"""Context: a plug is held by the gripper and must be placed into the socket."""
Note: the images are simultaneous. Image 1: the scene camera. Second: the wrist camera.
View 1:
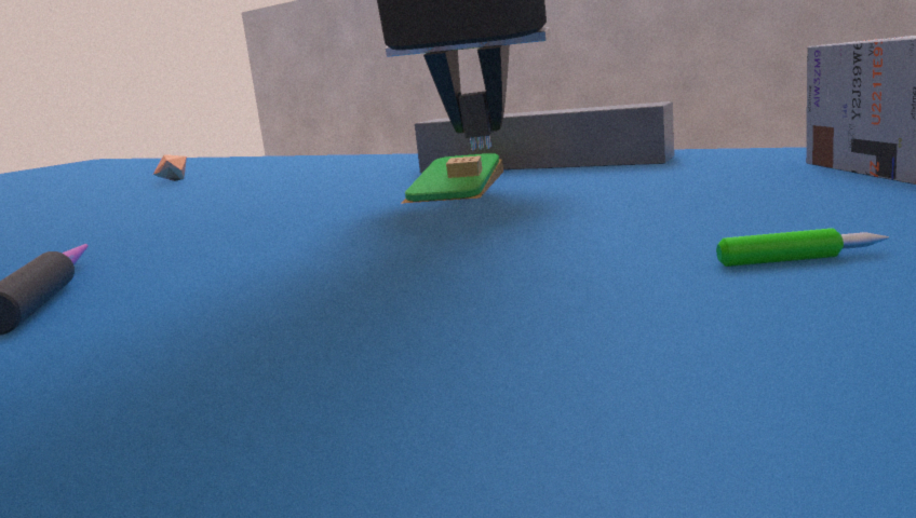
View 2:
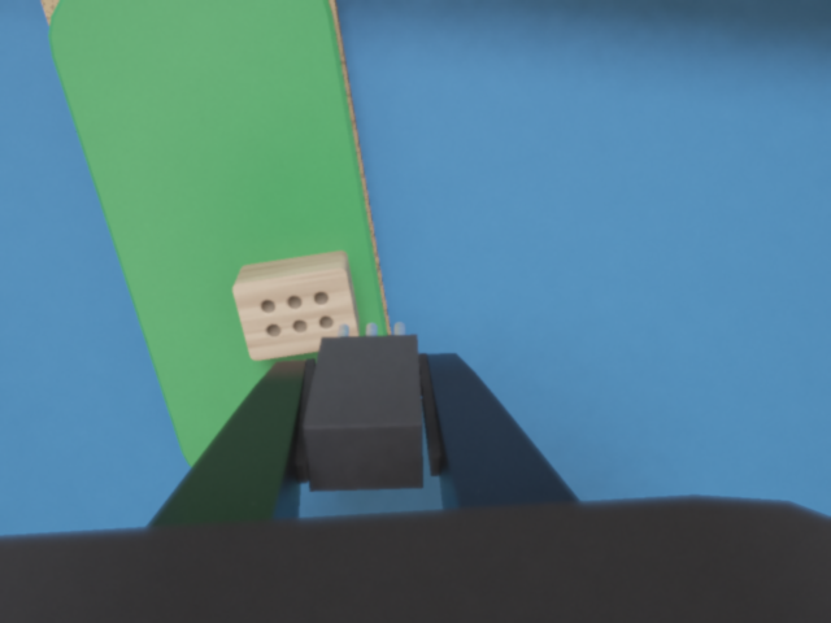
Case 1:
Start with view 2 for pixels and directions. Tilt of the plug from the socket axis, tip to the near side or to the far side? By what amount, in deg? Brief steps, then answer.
Tip at [372, 340]
30 mm back along its center line: [366, 434]
If it were straight, that would be at [374, 431]
The difference has a component of 3.9 px to the far side
At about 5.79 px/mm, that's 3.9 / 5.79 = 0.7 mm
Its rear end leans asin(0.7 / 30) = 1° that way, so its tip points to the near side
Final answer: 1° to the near side
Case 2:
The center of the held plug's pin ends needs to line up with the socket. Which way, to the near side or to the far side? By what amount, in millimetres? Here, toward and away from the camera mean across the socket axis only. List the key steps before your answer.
View 2: tip at [372, 340], socket at [297, 315]
View 1: tip at [481, 148], socket at [463, 159]
Let g be the gap along the axis, d the offset away from view 2's camera, and s the offset to the right in view 2
s ≈ 14.3 mm
In view 2 it looks 1.8 mm out along the axis: 0.42 g + 0.9 d - 0.11 s = 1.8
In view 1 it looks 6.0 mm out along the axis: 0.98 g - 0.18 d - 0.09 s = 6.0
Solving: g = 7.5 mm, d = 0.3 mm
Final answer: 0.3 mm to the near side
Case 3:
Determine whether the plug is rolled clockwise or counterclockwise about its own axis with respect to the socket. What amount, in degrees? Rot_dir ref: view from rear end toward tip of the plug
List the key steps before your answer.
Across its tip, its midline runs from [341, 341] to [404, 339]
Matched to the socket, that would run from [341, 344] to [403, 336]
So it's rolled about 7° clockwise
Final answer: 7° clockwise
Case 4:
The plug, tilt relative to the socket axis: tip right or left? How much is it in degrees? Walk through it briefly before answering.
Tip at [372, 340]
30 mm back along its center line: [366, 434]
If it were straight, that would be at [374, 431]
The difference has a component of 8.1 px left
At about 6.83 px/mm, that's 8.1 / 6.83 = 1.2 mm
Its rear end leans asin(1.2 / 30) = 2° that way, so its tip points right
Final answer: 2° right
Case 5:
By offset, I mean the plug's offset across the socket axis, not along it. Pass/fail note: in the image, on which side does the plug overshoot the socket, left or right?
Right
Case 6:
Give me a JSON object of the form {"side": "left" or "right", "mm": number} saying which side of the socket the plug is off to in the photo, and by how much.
{"side": "right", "mm": 14.3}
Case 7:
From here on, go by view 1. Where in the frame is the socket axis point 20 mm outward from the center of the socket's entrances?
[460, 130]
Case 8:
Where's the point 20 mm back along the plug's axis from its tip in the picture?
[476, 118]
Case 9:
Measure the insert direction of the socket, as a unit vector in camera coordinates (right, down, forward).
[0.12, 0.94, 0.33]
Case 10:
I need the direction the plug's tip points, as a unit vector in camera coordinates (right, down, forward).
[0.16, 0.93, 0.33]
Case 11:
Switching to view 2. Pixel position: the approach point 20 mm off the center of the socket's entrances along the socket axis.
[287, 365]
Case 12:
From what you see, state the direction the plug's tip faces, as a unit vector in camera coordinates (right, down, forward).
[-0.02, -0.42, 0.91]
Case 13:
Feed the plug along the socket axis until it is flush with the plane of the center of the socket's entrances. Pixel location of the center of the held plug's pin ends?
[372, 323]
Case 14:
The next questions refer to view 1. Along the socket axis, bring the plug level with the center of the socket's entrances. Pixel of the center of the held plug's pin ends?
[482, 159]
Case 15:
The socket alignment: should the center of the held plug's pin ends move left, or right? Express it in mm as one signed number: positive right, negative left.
-12.8
